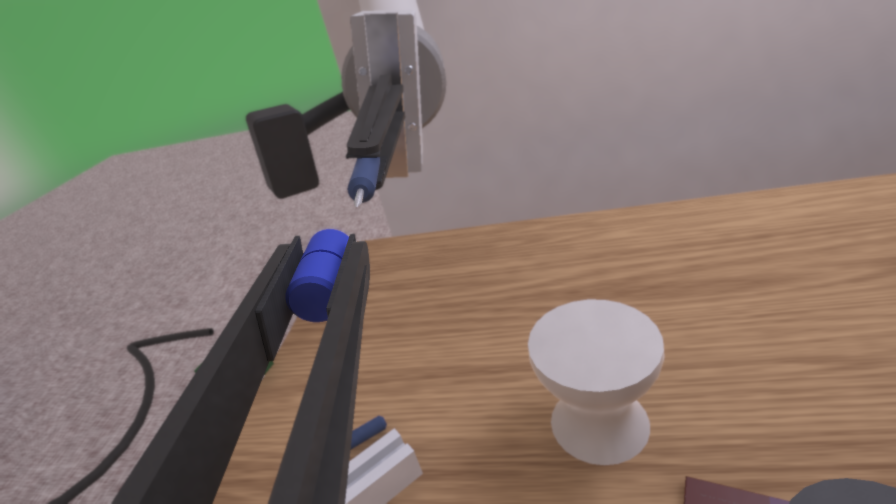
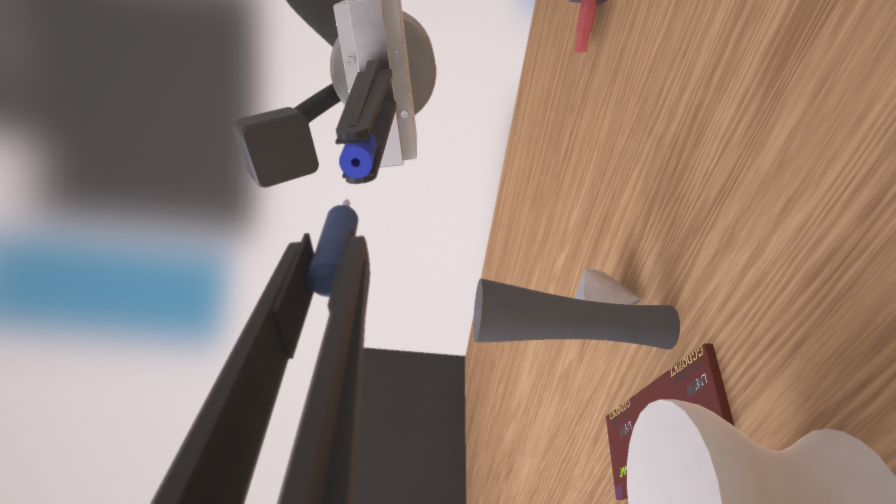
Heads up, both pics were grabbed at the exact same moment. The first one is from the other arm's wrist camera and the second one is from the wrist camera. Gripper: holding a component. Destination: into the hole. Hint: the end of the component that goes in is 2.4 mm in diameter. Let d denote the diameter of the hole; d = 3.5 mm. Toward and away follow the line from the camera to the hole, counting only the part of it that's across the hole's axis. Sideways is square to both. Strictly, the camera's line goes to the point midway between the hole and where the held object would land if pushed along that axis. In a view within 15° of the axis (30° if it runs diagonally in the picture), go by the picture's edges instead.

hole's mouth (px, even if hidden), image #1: (332, 250)
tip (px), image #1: (356, 207)
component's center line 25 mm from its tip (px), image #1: (363, 182)
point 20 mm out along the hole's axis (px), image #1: (343, 217)
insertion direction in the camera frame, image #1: [0.03, 0.48, -0.88]
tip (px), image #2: (347, 199)
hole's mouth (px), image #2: (355, 162)
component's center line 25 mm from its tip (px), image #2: (339, 231)
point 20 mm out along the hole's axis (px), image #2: (349, 182)
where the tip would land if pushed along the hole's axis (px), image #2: (356, 170)
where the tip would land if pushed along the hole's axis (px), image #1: (343, 249)
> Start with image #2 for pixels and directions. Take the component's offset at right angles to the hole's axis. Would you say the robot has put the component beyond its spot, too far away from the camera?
Yes
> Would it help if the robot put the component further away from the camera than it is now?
No
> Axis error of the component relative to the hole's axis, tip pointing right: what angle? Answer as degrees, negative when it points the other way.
-1
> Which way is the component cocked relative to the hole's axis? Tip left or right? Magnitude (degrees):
1° left
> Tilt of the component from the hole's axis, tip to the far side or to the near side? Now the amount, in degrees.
3° to the far side
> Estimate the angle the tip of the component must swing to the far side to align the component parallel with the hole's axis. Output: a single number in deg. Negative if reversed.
-3
